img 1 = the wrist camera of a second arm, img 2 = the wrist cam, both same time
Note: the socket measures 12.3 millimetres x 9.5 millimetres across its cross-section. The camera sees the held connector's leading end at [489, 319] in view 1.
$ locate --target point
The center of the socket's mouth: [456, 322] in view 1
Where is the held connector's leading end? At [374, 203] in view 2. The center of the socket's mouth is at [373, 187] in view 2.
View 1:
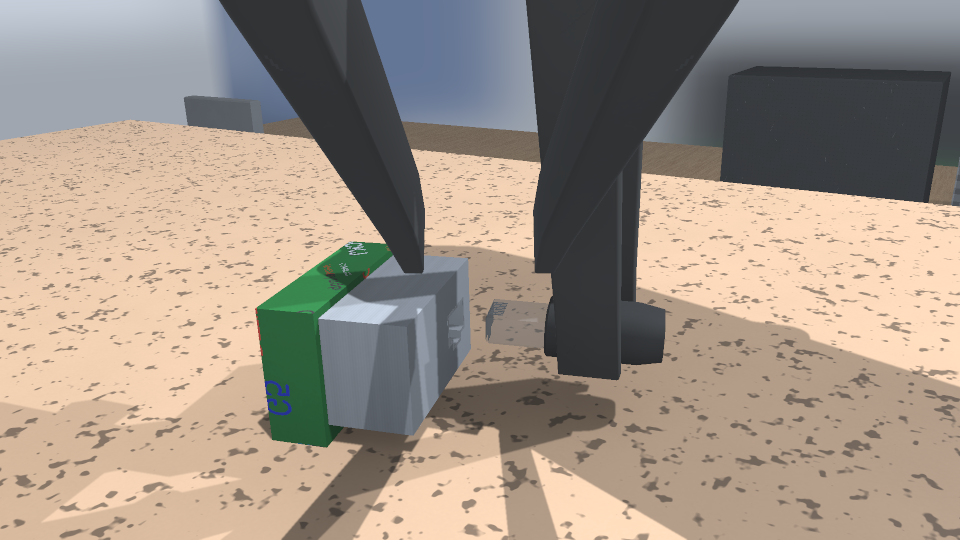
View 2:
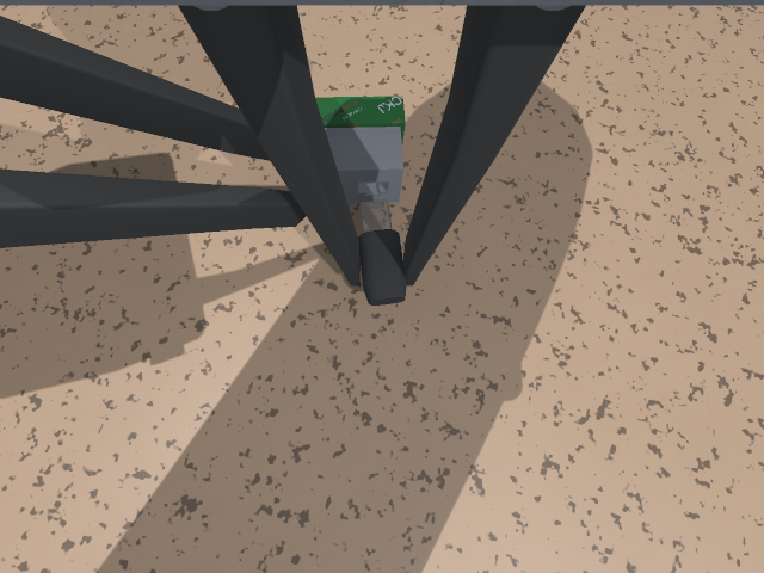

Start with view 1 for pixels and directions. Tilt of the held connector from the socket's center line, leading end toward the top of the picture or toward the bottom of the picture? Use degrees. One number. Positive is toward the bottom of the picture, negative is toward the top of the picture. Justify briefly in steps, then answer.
Leading end at [489, 319]
30 mm back along its center line: [608, 330]
If it were straight, that would be at [607, 329]
The difference has a component of 0.5 px toward the bottom of the picture
At about 4.05 px/mm, that's 0.5 / 4.05 = 0.1 mm
Its back end leans asin(0.1 / 30) = 0° that way
Answer: 0
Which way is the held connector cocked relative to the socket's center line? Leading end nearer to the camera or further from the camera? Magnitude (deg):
nearer, 4°
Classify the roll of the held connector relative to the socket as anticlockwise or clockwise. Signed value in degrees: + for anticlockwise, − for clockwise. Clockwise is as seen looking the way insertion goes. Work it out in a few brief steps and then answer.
Across its leading end, its midline runs from [489, 334] to [489, 303]
Matched to the socket, that would run from [489, 335] to [489, 303]
So it's rolled about 2° anticlockwise
Answer: 2
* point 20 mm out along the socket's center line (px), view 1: [531, 328]
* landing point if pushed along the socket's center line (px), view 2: [373, 185]
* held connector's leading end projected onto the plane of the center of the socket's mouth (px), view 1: [455, 316]
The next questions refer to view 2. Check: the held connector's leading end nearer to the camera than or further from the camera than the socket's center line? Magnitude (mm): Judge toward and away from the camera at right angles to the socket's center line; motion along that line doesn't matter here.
nearer, 1.5 mm
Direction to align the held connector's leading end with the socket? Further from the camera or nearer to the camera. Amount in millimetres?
further, 1.5 mm
